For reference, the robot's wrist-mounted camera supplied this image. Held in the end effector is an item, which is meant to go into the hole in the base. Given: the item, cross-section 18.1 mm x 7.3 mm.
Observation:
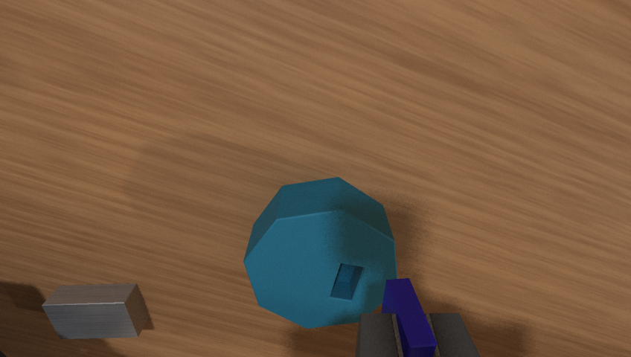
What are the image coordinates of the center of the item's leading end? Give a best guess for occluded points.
(393, 297)

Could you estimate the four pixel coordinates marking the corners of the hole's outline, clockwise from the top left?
(340, 264), (363, 268), (351, 301), (329, 297)

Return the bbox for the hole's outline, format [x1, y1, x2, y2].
[329, 264, 363, 301]

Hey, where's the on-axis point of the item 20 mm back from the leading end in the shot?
(414, 356)

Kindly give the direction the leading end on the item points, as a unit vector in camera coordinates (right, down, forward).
[-0.10, -0.52, 0.85]

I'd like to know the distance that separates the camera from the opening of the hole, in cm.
17.5 cm

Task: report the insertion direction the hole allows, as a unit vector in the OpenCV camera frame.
[0.00, -0.46, 0.89]

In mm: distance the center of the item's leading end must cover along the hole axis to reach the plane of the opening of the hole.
42.3 mm

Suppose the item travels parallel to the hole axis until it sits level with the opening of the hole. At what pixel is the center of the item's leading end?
(374, 222)

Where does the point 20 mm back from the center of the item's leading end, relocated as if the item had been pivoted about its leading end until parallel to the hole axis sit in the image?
(408, 353)

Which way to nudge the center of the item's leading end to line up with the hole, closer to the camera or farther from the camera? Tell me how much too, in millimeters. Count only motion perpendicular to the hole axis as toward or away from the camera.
farther, 32.5 mm

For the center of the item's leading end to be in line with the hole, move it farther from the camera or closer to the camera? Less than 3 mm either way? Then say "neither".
farther

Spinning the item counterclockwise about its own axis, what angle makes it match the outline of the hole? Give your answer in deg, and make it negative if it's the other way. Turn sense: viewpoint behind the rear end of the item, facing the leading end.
-13

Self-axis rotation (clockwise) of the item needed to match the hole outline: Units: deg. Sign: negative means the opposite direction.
13

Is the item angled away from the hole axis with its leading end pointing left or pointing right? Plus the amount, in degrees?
left, 5°

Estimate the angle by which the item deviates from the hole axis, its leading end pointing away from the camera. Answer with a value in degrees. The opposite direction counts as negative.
-5

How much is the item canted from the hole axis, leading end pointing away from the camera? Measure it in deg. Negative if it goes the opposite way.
-5

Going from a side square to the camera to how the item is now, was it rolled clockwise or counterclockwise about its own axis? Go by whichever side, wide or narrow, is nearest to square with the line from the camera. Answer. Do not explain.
clockwise
